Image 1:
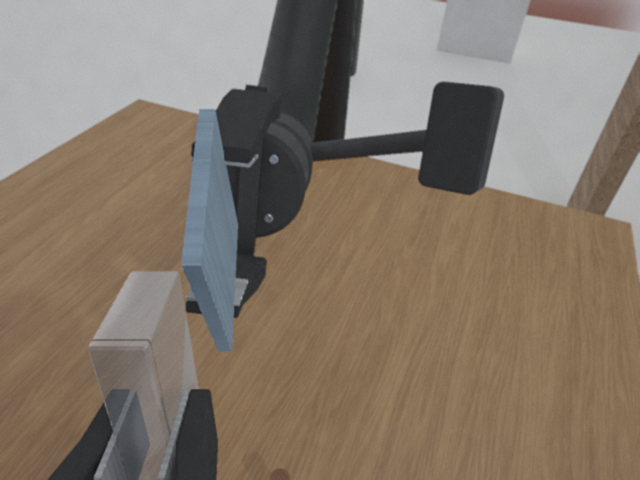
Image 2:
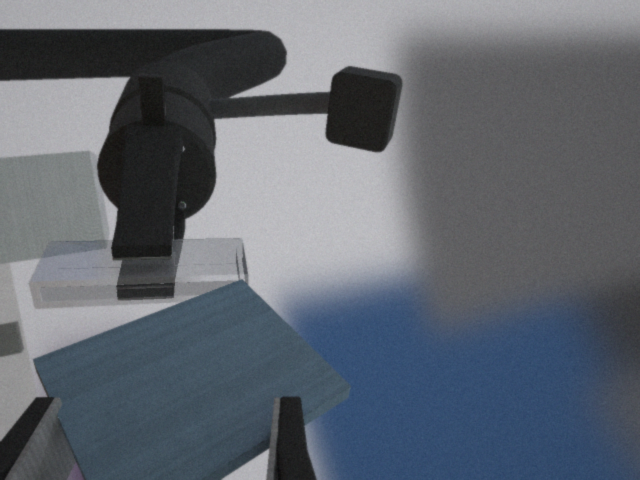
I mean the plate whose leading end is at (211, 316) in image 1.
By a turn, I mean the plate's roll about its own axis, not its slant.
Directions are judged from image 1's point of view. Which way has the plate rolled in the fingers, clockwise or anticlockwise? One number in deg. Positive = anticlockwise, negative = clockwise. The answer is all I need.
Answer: 9

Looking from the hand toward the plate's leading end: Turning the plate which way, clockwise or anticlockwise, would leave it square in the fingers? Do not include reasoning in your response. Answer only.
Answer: anticlockwise

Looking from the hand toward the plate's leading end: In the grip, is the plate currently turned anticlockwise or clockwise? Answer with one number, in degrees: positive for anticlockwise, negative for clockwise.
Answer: -9
